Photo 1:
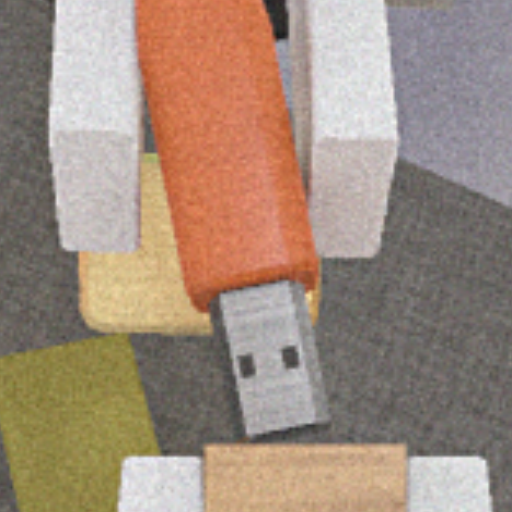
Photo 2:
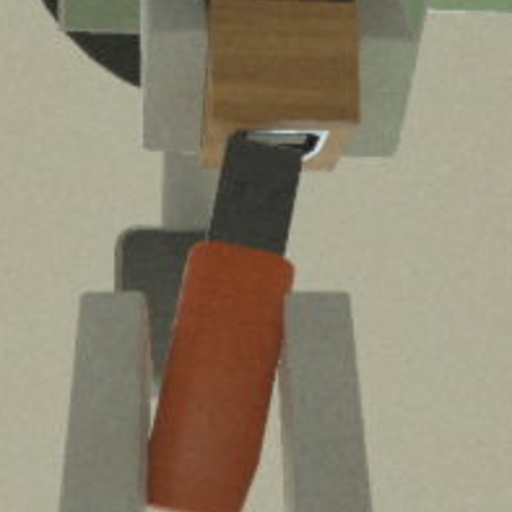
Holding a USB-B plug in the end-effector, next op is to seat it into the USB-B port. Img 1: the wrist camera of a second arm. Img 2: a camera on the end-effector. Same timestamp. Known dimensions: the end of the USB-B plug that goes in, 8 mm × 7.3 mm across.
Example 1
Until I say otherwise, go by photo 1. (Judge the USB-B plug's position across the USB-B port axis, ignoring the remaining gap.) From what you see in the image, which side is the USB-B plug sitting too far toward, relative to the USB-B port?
The left
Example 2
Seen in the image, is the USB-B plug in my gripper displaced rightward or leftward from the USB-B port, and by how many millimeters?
Leftward, 1.7 mm
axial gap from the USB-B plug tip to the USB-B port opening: 1.5 mm
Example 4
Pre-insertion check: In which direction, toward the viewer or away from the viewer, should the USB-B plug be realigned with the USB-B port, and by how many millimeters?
Toward the viewer, 1.5 mm
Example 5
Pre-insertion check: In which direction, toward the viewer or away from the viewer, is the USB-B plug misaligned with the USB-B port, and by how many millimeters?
Away from the viewer, 1.5 mm
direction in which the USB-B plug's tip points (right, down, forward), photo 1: [0.20, 0.98, 0.01]
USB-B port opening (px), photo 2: [275, 146]
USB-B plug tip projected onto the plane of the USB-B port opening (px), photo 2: [261, 140]
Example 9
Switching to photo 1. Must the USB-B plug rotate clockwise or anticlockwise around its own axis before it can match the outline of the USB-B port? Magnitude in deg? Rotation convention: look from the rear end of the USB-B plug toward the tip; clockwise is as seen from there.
anticlockwise, 0.3°
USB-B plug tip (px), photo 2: [261, 154]
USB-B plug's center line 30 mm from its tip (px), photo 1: [211, 77]
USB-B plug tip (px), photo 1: [283, 436]
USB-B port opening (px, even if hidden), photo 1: [304, 452]
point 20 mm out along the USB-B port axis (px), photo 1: [304, 206]
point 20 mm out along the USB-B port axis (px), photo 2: [278, 330]
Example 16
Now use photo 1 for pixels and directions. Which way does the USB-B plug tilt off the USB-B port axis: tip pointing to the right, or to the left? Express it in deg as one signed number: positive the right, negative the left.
+11.3
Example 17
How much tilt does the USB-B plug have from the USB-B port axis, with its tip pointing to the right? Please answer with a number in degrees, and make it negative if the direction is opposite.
+11.3
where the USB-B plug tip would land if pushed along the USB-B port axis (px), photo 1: [283, 454]
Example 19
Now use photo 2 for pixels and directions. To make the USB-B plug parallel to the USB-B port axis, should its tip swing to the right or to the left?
left
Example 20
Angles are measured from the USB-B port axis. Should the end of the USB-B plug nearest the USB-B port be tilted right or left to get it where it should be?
left
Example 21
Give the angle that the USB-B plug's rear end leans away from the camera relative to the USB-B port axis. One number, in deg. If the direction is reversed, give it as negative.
-1.1
